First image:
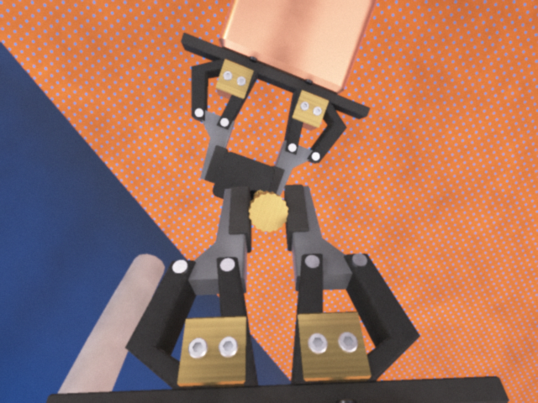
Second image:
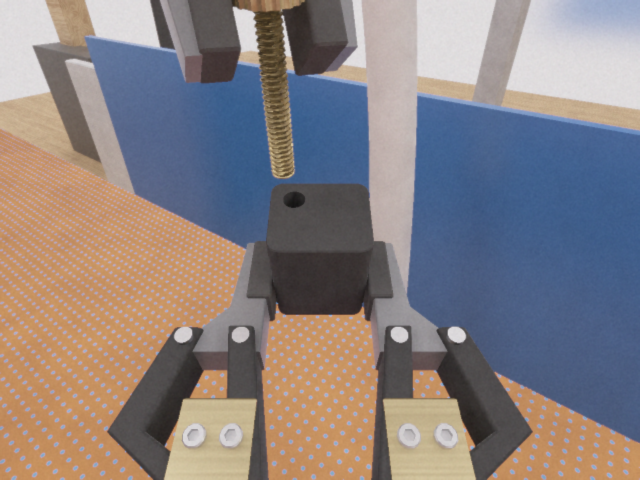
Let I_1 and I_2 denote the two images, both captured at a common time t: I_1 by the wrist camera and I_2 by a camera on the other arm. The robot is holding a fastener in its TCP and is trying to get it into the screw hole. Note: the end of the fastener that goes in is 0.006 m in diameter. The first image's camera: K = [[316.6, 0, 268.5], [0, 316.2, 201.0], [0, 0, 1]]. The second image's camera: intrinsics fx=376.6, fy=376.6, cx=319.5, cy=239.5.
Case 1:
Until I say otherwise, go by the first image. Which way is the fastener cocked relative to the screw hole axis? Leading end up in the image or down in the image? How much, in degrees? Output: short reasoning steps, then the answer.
Leading end at (260, 195)
30 mm back along its center line: (265, 205)
If it were straight, that would be at (267, 197)
The difference has a component of 8.6 px down in the image
At about 2.45 px/mm, that's 8.6 / 2.45 = 3.5 mm
Its rear end leans asin(3.5 / 30) = 7° that way, so its leading end points up in the image
Answer: up, 7°
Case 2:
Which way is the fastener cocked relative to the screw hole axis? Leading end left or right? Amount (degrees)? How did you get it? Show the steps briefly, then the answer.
Leading end at (260, 195)
30 mm back along its center line: (265, 205)
If it were straight, that would be at (267, 197)
The difference has a component of 2.1 px left
At about 2.44 px/mm, that's 2.1 / 2.44 = 0.9 mm
Its rear end leans asin(0.9 / 30) = 2° that way, so its leading end points right
Answer: right, 2°
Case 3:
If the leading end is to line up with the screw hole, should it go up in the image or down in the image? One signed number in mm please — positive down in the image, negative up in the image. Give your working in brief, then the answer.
Leading end at (260, 195), screw hole at (253, 196)
Gap along the axis ≈ 11.1 mm
Pushed straight in, it lands at (258, 195)
Its miss has a component of 0.5 px up in the image
Scale that way ≈ 1.87 px/mm
Offset = 0.5 / 1.87 = 0.3 mm
Answer: 0.3
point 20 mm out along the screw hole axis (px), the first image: (256, 196)
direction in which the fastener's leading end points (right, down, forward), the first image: [-0.10, -0.15, 0.98]
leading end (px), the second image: (283, 172)
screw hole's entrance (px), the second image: (294, 199)
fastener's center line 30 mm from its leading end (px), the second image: (271, 51)
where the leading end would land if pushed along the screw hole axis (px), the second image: (286, 202)
